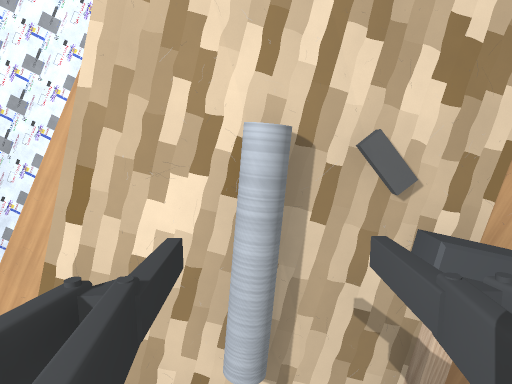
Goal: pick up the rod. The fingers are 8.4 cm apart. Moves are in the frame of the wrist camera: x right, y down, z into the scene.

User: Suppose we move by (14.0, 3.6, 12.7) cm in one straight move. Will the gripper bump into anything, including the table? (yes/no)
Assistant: yes

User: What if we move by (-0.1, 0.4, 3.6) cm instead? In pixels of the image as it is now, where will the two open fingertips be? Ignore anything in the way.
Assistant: (194, 248) and (345, 246)

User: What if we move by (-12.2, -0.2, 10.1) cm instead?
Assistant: (49, 226) and (161, 225)
